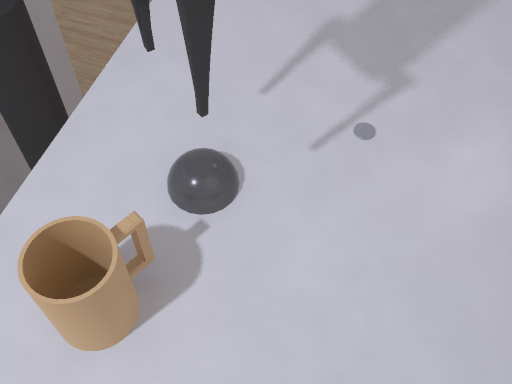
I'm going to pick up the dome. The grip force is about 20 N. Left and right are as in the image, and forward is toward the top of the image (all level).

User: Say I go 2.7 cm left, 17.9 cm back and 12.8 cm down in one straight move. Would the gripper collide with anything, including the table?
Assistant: Yes.
